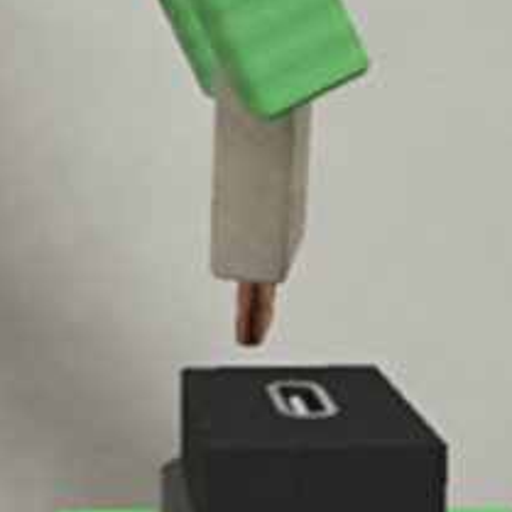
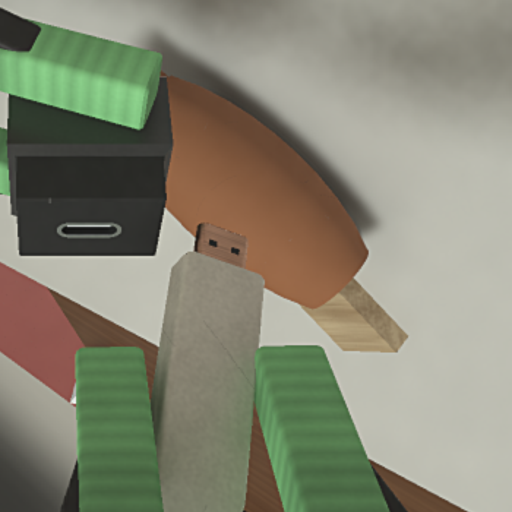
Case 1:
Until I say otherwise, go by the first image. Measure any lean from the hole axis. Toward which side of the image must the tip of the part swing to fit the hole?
Right
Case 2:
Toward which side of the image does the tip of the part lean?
Left
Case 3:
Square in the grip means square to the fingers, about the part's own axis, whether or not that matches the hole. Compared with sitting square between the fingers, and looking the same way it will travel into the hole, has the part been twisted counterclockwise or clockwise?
clockwise
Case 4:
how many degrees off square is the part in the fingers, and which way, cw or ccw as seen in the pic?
18° cw
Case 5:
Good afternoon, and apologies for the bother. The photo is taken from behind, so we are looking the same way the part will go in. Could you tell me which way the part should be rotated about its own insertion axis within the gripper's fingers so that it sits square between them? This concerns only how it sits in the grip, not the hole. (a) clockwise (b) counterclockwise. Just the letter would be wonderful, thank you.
b
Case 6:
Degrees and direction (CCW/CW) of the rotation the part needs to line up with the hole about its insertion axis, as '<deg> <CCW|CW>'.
17 CCW
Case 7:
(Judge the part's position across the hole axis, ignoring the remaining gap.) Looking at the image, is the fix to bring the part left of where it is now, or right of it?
The fix is to bring it right.
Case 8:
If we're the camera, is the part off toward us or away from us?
away from us
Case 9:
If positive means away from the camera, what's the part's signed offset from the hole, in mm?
+20.0 mm
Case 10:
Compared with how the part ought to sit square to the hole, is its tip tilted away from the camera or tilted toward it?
Away from the camera
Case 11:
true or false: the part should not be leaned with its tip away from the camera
true
